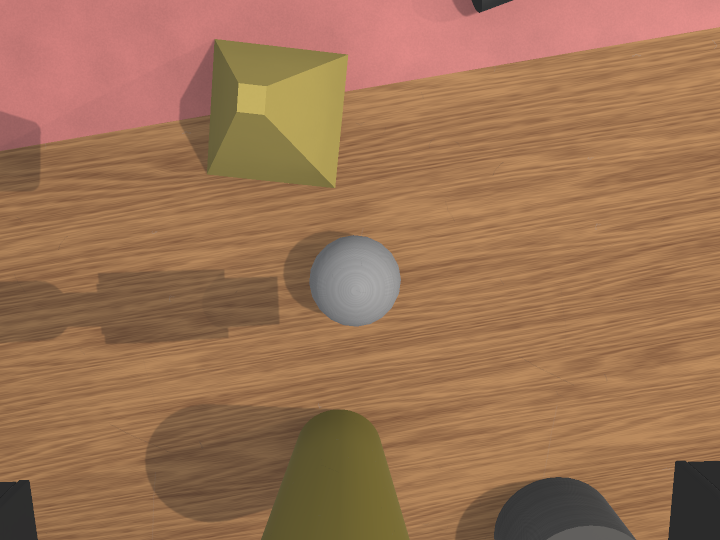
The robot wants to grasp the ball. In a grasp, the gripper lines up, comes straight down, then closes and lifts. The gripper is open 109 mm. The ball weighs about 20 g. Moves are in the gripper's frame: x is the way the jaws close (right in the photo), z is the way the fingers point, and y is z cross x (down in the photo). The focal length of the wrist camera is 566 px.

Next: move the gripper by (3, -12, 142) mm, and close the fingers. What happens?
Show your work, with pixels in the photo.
Open fingertips: (225, 287) and (487, 281)
Their height above the table: 35 mm
Way in: clear.
The fingers overlap it by 5 mm from their tips.
They meet a corner or a slope.
That's too steep for friction to hold.
Answer: It slips out of the fingers as they lift.

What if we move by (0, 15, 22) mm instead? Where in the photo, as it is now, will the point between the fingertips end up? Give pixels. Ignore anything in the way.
(356, 522)

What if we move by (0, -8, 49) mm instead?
(353, 377)

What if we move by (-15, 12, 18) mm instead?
(284, 522)
